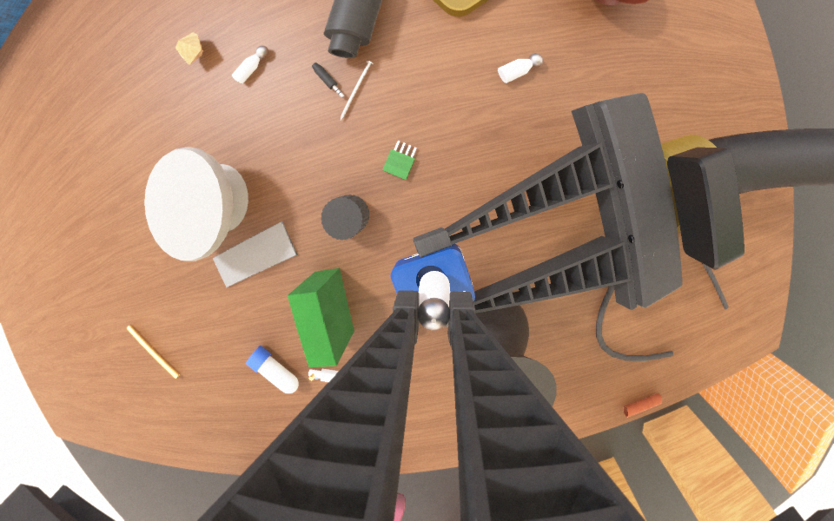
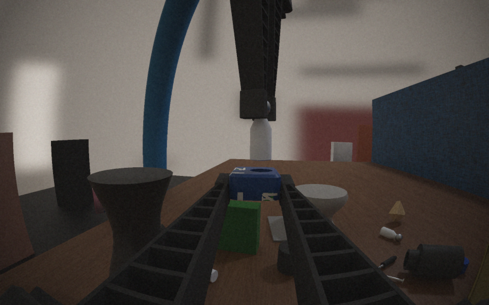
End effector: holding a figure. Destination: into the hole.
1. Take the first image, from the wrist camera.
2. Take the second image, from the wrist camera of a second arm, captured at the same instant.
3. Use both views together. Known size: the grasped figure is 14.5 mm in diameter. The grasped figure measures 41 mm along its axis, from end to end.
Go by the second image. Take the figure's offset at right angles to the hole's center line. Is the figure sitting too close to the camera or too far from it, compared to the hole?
Too close

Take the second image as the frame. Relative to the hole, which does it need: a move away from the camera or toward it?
away
